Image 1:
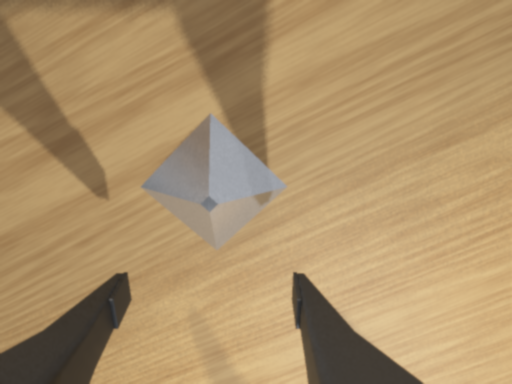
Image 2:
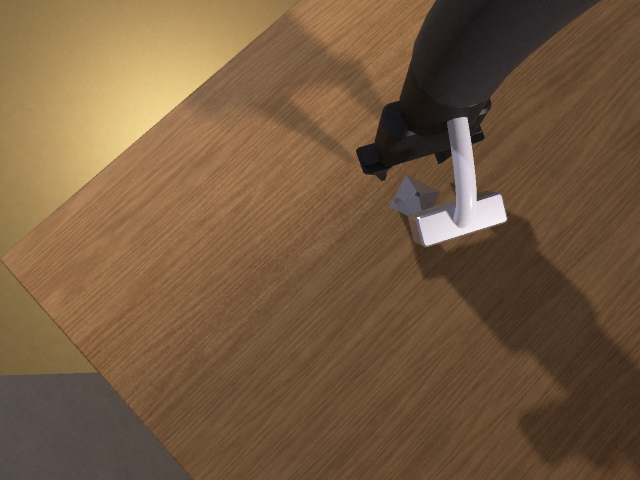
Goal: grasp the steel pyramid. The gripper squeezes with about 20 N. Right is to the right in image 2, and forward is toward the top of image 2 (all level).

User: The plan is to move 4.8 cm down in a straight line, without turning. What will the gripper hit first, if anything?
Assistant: The table
